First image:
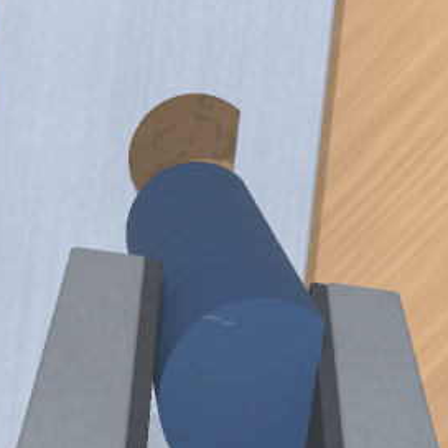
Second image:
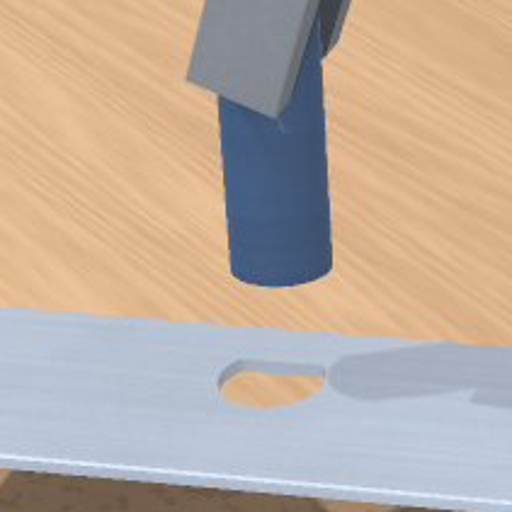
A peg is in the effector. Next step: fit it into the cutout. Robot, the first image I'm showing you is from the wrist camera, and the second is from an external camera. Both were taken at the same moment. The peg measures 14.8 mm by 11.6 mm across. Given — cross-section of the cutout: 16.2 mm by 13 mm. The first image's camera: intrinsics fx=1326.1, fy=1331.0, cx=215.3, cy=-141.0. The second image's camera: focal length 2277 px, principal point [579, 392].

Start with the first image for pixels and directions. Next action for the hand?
Tilt the peg's tail end 5° left, pivoting on its leading end. Twist it 2° counterclockwise, as seen from its tail end. Move the peg 3.3 mm toward the top of the picture. Then guide it straight in.
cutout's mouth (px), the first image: [194, 160]
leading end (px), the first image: [195, 231]
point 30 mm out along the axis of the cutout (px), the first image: [202, 226]
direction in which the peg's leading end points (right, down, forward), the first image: [-0.12, 0.00, 0.99]
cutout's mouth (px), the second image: [271, 378]
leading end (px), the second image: [281, 266]
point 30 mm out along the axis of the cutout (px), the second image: [252, 199]
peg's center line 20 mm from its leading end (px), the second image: [273, 136]
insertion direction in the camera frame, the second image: [0.02, 0.85, 0.52]
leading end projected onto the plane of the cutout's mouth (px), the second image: [293, 380]
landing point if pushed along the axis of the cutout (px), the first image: [190, 187]
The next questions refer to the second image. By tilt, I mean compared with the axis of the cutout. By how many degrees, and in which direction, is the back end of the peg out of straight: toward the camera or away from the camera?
4°, away from the camera
